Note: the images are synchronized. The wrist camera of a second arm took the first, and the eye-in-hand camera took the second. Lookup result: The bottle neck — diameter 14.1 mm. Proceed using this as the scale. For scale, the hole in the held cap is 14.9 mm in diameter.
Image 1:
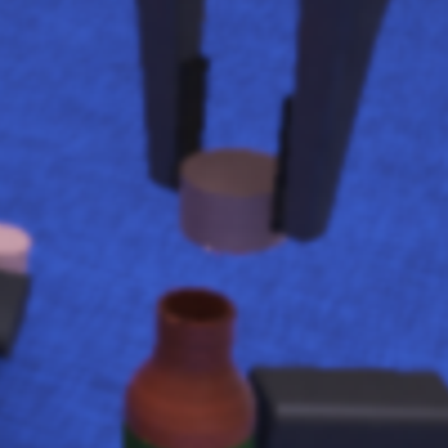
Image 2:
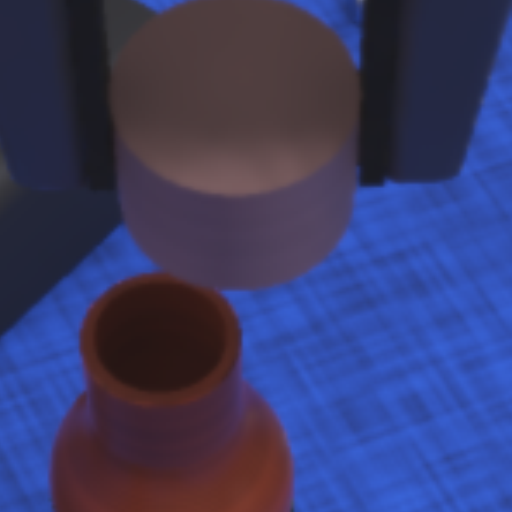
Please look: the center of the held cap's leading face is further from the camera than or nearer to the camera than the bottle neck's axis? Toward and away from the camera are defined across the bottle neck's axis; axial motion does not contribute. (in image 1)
Nearer
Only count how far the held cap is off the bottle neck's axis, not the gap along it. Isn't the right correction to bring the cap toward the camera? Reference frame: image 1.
No
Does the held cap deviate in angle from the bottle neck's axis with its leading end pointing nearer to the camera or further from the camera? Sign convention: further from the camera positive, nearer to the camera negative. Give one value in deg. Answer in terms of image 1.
1
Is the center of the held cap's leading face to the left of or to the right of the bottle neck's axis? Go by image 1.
Right
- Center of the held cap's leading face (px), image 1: (233, 229)
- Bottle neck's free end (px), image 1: (196, 305)
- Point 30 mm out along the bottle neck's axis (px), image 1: (208, 151)
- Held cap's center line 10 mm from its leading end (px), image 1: (236, 176)
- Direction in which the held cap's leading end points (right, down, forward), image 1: [0.05, 0.89, 0.45]
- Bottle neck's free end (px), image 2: (160, 336)
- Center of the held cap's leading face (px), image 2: (237, 195)
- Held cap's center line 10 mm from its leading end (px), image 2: (235, 101)
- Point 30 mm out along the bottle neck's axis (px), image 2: (139, 71)
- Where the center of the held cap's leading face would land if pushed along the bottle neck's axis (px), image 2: (240, 343)
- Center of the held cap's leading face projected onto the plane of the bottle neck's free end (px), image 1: (225, 321)
